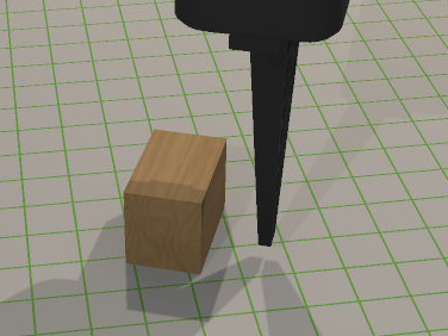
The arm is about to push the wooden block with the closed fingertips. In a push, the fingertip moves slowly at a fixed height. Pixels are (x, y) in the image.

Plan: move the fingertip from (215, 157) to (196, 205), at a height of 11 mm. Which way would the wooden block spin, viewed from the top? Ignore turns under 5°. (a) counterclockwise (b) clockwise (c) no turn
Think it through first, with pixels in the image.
In the image, it goes mostly down.
The center of mass is at (176, 200). Projected to the push's height, it's at (176, 210).
The push's line passes right of the center of mass.
Pushing down, right of the center of mass, turns it clockwise.
Answer: b
